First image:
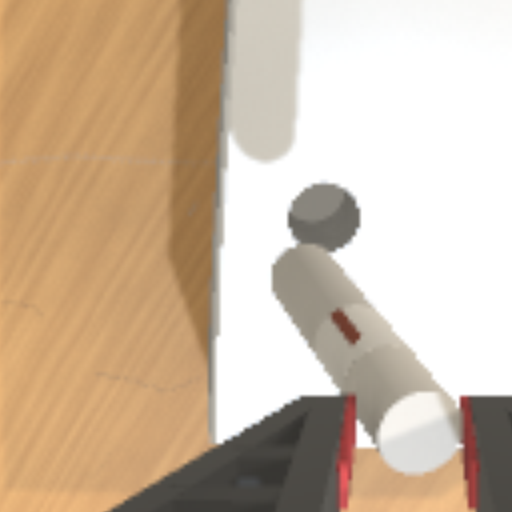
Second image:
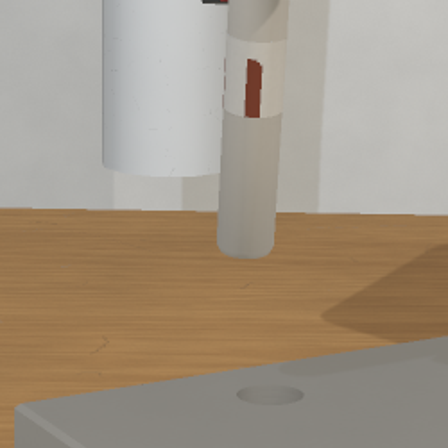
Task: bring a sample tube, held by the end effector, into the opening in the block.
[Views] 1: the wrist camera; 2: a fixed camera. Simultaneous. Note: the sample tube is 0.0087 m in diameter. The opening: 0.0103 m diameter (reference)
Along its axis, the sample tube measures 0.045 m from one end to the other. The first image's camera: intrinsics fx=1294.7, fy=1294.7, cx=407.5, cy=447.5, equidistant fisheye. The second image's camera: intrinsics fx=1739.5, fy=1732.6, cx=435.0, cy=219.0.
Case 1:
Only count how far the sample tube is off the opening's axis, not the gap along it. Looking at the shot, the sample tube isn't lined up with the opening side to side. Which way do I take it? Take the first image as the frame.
Right

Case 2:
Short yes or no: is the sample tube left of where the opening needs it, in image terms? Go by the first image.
Yes

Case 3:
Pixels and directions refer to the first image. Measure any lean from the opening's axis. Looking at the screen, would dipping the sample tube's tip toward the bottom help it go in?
Yes

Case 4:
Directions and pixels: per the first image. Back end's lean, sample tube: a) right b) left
a

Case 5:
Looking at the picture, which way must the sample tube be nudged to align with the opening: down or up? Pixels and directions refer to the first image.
Up

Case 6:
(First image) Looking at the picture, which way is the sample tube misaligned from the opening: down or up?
Down
